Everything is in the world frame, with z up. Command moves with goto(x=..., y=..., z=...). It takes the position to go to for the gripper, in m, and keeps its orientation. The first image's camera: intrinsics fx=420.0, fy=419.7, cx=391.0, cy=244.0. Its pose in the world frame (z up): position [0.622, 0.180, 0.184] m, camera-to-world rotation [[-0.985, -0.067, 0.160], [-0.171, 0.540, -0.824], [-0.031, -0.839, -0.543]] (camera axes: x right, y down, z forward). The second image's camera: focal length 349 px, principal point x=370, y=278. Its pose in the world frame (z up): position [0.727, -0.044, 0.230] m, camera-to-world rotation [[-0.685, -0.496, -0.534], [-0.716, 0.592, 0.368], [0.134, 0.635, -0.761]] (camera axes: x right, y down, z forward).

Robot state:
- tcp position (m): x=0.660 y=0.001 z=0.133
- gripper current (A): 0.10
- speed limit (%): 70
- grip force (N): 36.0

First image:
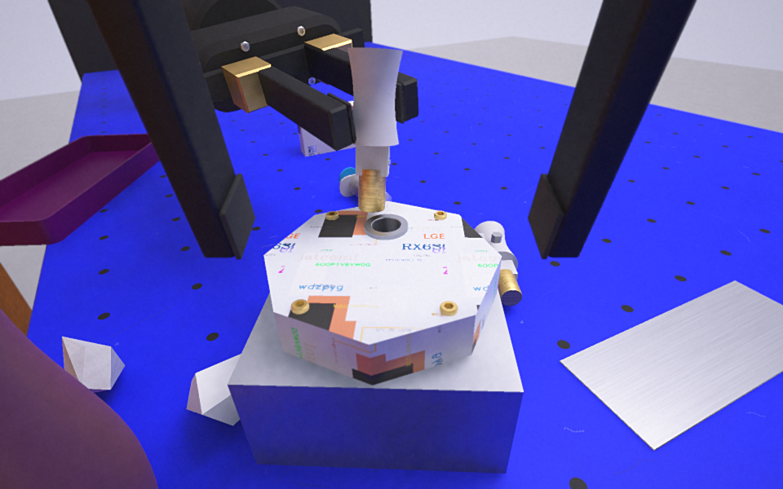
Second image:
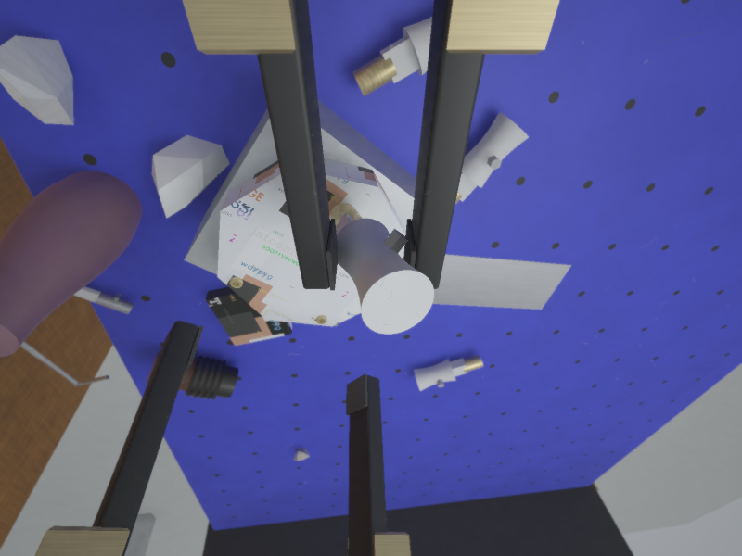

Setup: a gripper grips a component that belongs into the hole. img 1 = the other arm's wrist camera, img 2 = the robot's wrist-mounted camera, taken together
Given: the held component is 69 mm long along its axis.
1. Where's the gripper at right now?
x=0.660 y=0.001 z=0.133
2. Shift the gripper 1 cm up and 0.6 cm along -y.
goto(x=0.660, y=-0.005, z=0.143)
